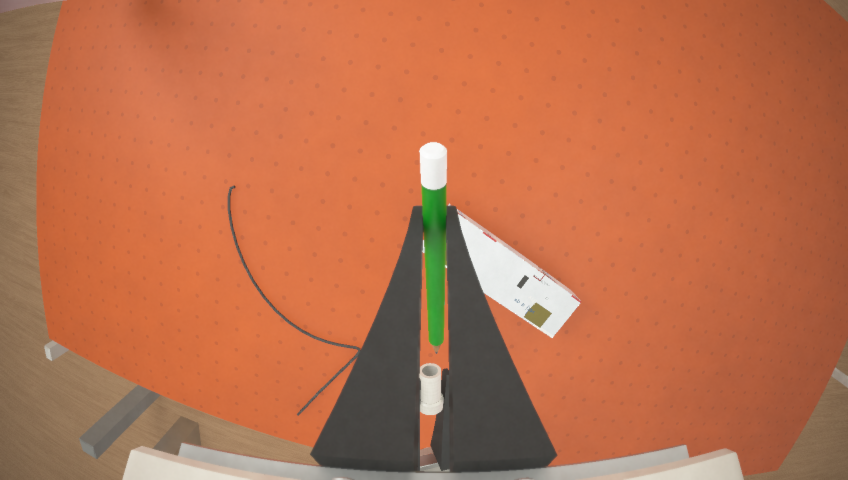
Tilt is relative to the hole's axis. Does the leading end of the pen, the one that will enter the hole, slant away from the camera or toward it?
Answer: away
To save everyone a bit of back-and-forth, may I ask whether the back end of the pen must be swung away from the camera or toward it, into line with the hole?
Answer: Away
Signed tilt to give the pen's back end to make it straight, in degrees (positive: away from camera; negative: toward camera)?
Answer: +23°
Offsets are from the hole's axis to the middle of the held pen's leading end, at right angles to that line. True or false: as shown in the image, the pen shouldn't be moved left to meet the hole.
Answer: False
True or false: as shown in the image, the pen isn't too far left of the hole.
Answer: True
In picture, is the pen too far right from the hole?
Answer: Yes
